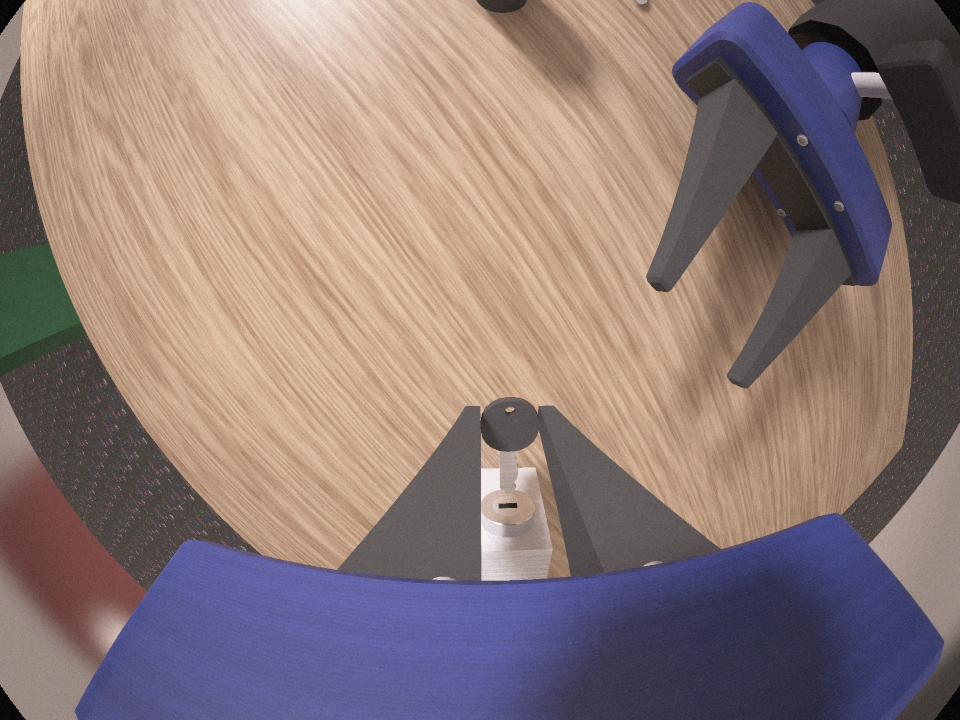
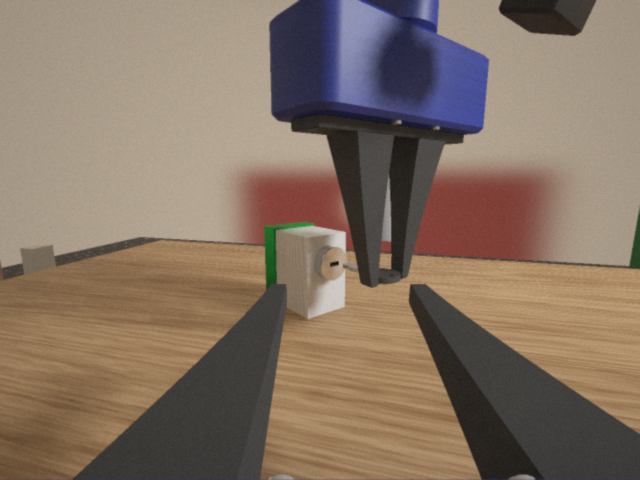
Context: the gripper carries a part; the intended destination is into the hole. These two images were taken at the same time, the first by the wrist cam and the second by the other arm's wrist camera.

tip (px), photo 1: [508, 491]
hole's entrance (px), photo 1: [507, 505]
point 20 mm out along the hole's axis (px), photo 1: [509, 471]
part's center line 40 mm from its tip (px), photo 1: [509, 410]
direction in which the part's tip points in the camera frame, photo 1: [0.03, 0.94, 0.34]
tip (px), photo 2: [344, 265]
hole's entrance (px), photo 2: [334, 263]
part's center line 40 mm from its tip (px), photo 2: [389, 277]
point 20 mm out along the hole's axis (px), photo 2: [354, 269]
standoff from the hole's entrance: 9.9 mm
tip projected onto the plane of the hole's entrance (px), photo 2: [334, 262]
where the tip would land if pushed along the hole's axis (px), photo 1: [507, 507]

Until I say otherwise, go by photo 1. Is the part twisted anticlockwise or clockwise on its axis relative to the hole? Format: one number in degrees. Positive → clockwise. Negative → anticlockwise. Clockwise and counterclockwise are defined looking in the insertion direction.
0

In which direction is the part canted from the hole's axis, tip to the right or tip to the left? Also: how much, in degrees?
right, 1°

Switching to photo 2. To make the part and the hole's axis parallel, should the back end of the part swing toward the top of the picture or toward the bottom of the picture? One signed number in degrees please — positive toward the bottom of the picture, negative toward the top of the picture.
0
